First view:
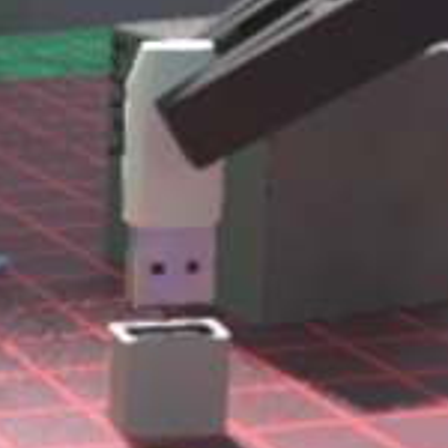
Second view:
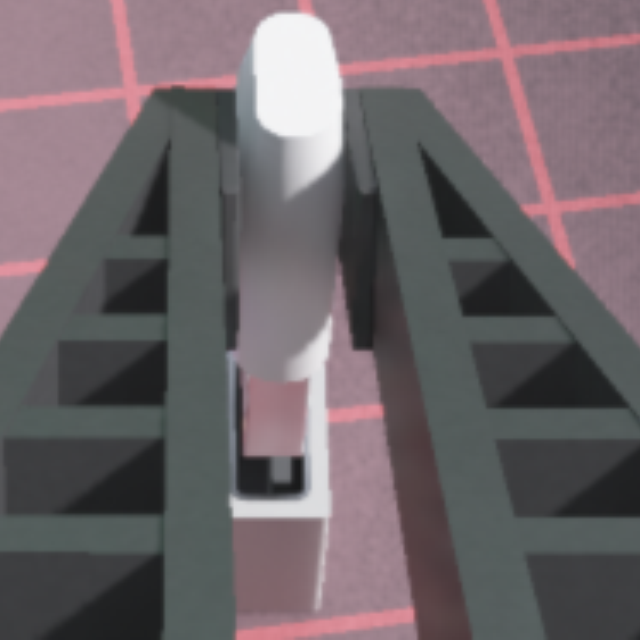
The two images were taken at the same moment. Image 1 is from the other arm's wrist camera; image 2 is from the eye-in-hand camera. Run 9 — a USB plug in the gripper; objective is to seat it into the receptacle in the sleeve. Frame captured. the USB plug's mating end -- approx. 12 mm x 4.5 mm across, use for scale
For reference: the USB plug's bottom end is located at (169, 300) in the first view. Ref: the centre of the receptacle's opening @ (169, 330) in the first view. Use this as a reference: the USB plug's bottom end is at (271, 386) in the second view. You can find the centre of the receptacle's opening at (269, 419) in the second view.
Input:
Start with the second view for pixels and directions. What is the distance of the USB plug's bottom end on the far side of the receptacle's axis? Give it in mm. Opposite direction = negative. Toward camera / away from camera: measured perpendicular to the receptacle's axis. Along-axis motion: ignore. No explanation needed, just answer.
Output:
0.1

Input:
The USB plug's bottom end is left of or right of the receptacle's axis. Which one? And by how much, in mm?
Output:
0.0 mm
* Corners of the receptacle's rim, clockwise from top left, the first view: (122, 327), (205, 323), (216, 333), (132, 337)
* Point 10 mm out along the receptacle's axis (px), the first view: (171, 265)
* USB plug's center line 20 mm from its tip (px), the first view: (173, 169)
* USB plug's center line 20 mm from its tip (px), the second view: (282, 235)
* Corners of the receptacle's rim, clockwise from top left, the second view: (234, 346), (300, 347), (305, 495), (235, 495)
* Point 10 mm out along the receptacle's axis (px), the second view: (273, 349)
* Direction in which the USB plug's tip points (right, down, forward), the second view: [-0.03, 0.72, 0.69]
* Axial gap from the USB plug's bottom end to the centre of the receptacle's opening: 4.6 mm
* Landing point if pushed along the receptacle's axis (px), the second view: (269, 418)
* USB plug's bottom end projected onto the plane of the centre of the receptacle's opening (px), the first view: (168, 330)
